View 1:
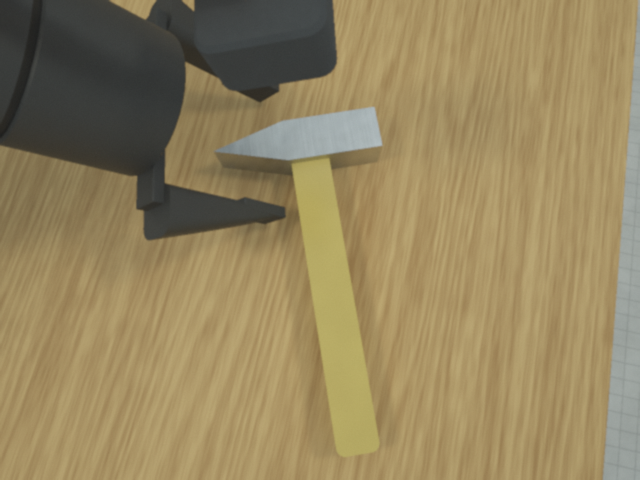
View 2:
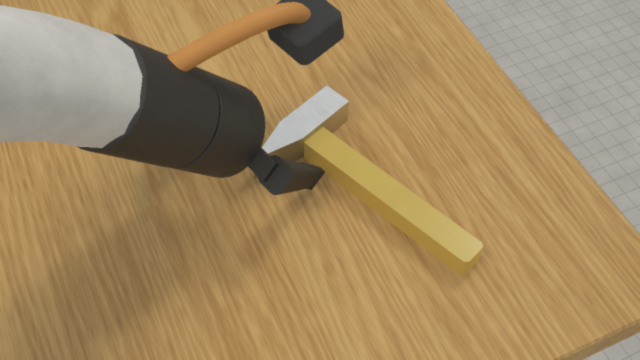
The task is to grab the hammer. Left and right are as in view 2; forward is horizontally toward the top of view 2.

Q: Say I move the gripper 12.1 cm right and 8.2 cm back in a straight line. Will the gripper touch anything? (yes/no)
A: yes
